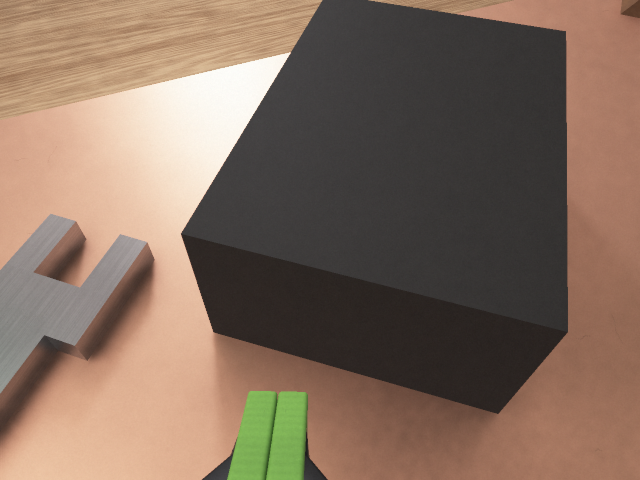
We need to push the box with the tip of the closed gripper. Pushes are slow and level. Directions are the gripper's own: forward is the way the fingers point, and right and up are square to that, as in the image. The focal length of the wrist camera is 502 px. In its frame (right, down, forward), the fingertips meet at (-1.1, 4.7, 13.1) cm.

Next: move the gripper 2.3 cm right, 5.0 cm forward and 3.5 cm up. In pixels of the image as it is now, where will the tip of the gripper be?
(359, 237)

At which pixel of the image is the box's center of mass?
(399, 173)

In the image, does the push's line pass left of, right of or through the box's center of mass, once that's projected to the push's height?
Through it

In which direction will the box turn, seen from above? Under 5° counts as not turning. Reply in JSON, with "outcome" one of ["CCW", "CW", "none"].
{"outcome": "none"}
